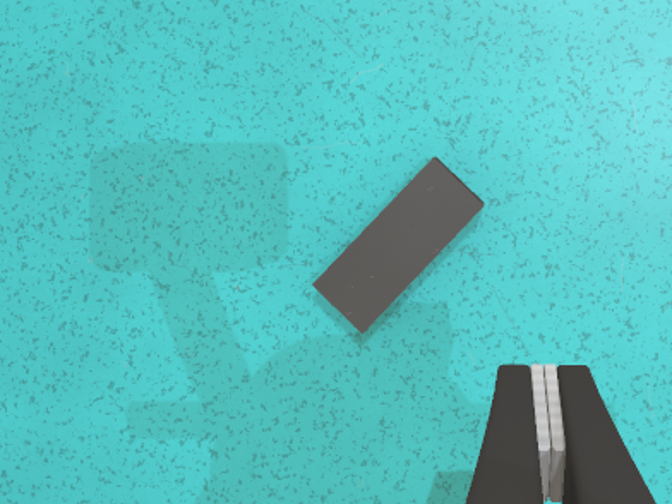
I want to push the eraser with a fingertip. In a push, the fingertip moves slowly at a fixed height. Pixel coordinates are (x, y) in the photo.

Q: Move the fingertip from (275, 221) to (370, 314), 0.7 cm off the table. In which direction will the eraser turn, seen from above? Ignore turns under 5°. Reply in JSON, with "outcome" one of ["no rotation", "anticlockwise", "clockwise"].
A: {"outcome": "anticlockwise"}
